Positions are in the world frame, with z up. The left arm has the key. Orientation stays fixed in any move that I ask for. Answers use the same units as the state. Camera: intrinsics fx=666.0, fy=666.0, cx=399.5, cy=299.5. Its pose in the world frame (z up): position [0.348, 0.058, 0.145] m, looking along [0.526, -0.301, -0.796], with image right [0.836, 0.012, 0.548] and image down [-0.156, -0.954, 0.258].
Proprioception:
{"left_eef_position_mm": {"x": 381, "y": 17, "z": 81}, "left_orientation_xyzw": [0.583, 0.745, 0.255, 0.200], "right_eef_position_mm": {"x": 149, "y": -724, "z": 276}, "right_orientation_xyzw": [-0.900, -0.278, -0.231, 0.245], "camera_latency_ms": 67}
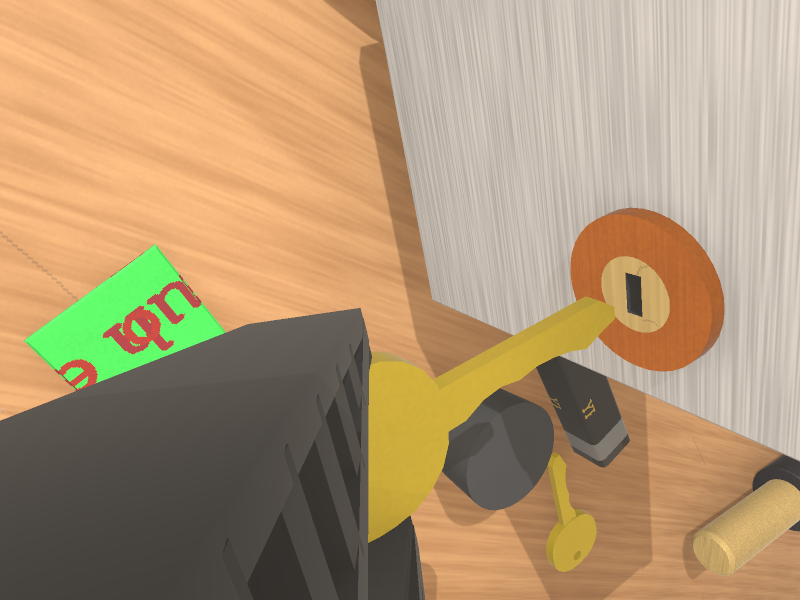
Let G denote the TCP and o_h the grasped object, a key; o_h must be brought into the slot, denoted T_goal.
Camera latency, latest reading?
67 ms

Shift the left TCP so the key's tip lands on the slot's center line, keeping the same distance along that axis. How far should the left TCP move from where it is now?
{"x": 0, "y": 0, "z": 0}
